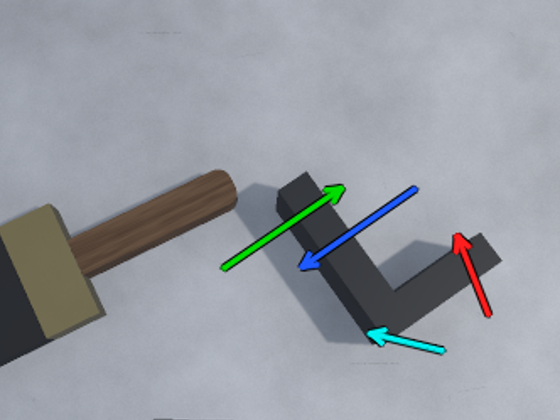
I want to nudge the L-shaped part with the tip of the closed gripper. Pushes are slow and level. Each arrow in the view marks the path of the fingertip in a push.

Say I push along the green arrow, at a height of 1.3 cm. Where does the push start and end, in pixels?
From (224, 268) to (341, 188)

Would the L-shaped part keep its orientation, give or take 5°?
No.
